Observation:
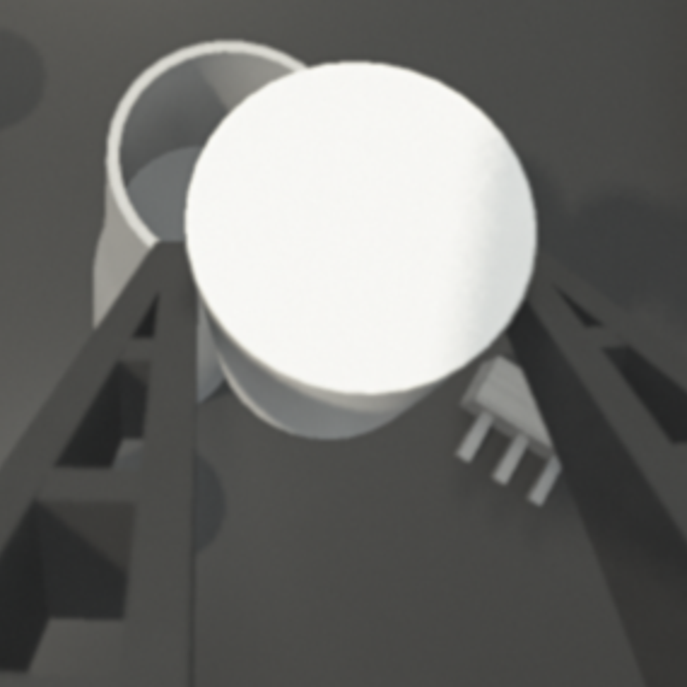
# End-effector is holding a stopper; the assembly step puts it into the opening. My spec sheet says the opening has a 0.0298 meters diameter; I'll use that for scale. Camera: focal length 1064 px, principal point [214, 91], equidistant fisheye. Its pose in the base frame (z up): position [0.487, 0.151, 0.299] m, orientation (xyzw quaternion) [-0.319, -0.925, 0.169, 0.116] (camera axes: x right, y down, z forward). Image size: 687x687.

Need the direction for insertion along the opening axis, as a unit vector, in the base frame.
[0.00, 0.00, -1.00]
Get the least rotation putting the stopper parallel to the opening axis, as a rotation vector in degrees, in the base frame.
[-8, -2, 0]
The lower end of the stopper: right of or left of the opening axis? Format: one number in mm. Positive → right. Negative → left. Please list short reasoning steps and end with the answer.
Lower end at [327, 328], opening at [234, 156]
Gap along the axis ≈ 3.7 mm
Pushed straight in, it lands at [321, 334]
Its miss has a component of 83.9 px right
Scale that way ≈ 7.86 px/mm
Offset = 83.9 / 7.86 = 10.7 mm
=> 10.7
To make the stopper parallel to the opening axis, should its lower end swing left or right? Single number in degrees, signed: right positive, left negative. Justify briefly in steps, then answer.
Lower end at [327, 328]
30 mm back along its center line: [354, 246]
If it were straight, that would be at [393, 272]
The difference has a component of 37.2 px left
At about 10.3 px/mm, that's 37.2 / 10.3 = 3.6 mm
Its top leans asin(3.6 / 30) = 7° that way, so its lower end points right
=> -7
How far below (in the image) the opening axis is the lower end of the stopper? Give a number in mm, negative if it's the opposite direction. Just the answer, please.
22.9
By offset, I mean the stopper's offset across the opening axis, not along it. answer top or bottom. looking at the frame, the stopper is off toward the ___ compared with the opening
bottom
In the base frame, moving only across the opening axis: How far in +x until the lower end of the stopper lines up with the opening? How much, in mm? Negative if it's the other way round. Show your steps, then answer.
Move right ≈ -10.7 mm, along [-0.77, 0.63, 0.00]
Move down in the image ≈ -22.9 mm, along [0.63, 0.77, 0.00]
x: -10.7 × -0.77 + -22.9 × 0.63 = -6.2 mm
=> -6.2
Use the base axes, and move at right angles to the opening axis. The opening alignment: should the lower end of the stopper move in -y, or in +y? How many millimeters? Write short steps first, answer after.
Move right ≈ -10.7 mm, along [-0.77, 0.63, 0.00]
Move down in the image ≈ -22.9 mm, along [0.63, 0.77, 0.00]
y: -10.7 × 0.63 + -22.9 × 0.77 = -24.4 mm
=> -y, 24.4 mm
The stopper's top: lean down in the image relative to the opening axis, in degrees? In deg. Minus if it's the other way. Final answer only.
-5
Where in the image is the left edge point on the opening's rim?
[118, 152]
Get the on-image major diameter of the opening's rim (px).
231 px
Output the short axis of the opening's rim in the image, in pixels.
215 px
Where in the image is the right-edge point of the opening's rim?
[347, 160]
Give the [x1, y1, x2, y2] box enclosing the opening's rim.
[118, 51, 347, 269]
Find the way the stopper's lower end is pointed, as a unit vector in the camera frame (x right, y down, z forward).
[0.01, 0.46, 0.89]
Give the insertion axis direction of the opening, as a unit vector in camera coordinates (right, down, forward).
[-0.11, 0.39, 0.92]
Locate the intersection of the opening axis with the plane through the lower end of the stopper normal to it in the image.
[238, 146]
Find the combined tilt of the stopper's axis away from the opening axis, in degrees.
8°
